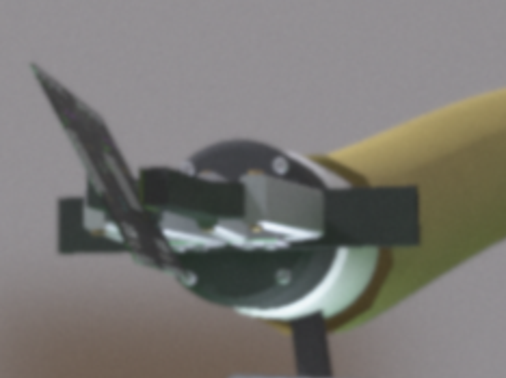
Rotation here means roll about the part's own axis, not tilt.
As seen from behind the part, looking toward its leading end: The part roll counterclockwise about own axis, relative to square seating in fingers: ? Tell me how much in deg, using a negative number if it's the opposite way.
-28
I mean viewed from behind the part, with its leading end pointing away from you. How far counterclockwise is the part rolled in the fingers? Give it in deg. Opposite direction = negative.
-28
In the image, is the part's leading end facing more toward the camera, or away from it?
toward
